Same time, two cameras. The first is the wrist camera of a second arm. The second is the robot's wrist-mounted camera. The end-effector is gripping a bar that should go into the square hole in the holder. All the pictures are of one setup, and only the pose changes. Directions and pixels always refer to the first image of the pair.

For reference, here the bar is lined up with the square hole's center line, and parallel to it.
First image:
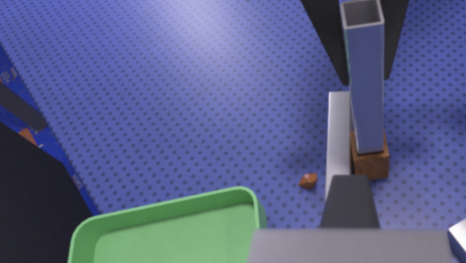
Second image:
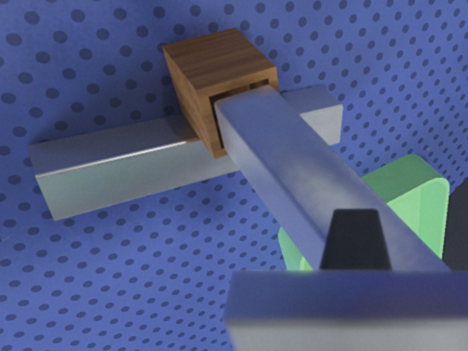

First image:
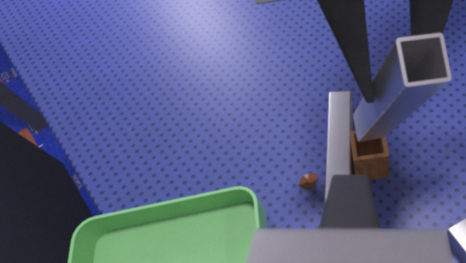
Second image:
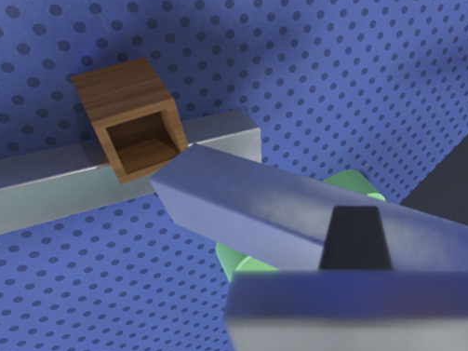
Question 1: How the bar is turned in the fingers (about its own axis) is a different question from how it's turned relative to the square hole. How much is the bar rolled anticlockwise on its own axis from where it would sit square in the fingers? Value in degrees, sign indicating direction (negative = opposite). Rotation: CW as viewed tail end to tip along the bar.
+2.6
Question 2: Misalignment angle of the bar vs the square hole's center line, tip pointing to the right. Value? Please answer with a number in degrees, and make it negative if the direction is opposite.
-11.6
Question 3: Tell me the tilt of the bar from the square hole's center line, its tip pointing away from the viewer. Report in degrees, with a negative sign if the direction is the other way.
+23.1
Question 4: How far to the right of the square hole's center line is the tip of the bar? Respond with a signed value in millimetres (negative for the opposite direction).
+0.8
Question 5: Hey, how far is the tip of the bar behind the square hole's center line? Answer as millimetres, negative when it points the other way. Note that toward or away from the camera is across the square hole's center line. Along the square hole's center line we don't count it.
-4.5
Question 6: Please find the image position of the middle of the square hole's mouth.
[368, 143]
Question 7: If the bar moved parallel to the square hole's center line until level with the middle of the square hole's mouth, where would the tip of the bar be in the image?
[370, 148]
